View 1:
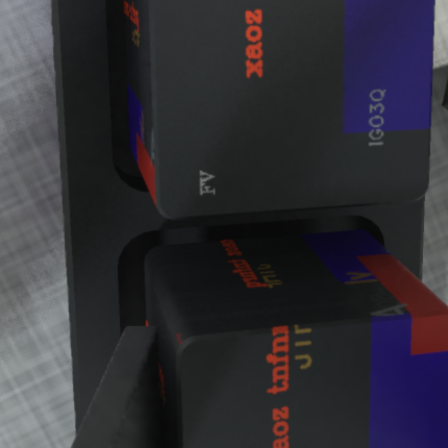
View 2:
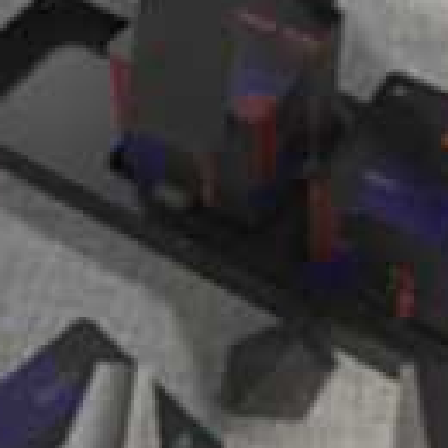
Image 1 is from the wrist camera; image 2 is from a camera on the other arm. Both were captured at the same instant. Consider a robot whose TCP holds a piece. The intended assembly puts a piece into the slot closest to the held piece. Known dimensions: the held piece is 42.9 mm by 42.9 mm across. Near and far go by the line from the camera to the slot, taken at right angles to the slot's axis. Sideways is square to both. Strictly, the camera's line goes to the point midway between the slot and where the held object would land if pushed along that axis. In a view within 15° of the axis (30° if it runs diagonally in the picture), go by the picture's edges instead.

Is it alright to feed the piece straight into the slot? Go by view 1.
Yes. It's lined up and straight, so guide it straight in.
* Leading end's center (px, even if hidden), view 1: (262, 345)
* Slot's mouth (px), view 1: (256, 350)
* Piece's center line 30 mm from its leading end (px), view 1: (303, 420)
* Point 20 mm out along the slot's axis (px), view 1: (281, 397)
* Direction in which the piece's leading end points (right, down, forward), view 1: [-0.26, -0.23, 0.94]
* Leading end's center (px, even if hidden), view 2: (231, 141)
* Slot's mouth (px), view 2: (227, 142)
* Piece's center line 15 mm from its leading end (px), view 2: (230, 104)
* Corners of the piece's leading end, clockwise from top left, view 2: (210, 65), (336, 122), (256, 228), (123, 161)
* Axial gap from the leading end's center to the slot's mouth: 2.2 mm
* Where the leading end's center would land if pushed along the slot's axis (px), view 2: (232, 146)
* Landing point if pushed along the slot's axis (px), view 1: (259, 340)
